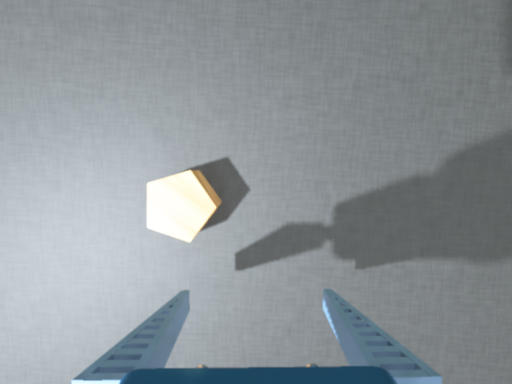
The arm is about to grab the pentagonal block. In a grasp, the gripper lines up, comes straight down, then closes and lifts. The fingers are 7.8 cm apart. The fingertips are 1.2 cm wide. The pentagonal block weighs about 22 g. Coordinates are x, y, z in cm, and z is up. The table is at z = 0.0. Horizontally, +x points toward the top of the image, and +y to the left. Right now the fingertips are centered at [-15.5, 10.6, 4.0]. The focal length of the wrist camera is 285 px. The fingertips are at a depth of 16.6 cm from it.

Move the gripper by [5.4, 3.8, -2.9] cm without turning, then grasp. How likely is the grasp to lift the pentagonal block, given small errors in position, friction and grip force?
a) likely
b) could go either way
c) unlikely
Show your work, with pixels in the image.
Open fingertips: [140, 202] and [257, 201]
Their height above the table: 1.2 cm
Way in: clear.
The fingers overlap it by 1.7 cm from their tips.
Width at the pads: 4.1 cm
Once gripped, the pads press on it head-on.
Weight: about 22 g
Center of mass: [184, 203], 0.2 cm horizontally from the middle of where it's gripped
The pads can hold that.
Answer: a

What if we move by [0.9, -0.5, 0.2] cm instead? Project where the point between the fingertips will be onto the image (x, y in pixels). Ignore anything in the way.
[265, 286]

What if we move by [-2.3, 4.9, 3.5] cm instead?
[152, 380]

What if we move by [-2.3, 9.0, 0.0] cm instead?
[104, 337]

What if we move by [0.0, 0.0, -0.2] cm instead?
[256, 298]
